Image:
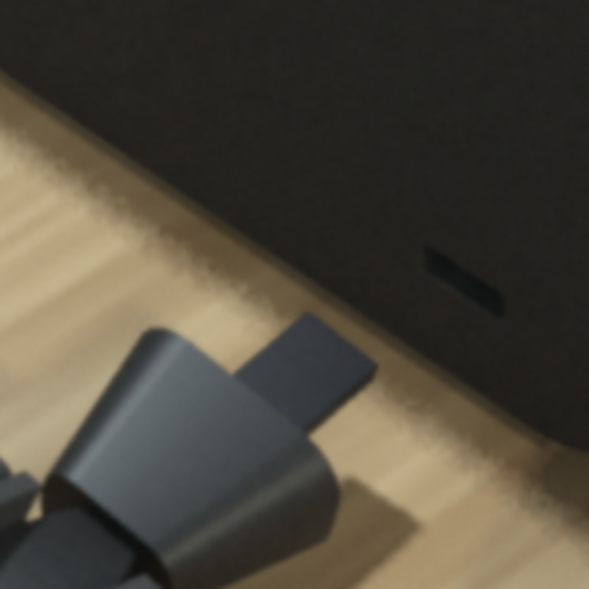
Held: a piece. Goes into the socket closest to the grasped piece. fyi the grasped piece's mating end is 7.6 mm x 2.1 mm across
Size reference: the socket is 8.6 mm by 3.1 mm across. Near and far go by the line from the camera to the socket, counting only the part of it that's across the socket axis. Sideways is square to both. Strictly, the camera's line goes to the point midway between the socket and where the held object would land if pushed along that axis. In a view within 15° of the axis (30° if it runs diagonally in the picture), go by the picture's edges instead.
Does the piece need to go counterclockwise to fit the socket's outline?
Yes

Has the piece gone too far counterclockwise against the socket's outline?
No

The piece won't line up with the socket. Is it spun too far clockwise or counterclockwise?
It's spun 8° too far clockwise.

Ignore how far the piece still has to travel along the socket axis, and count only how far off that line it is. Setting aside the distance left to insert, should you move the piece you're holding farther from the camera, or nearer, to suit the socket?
Nearer

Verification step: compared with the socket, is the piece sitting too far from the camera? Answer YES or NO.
YES

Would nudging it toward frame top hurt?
Yes

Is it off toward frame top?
Yes
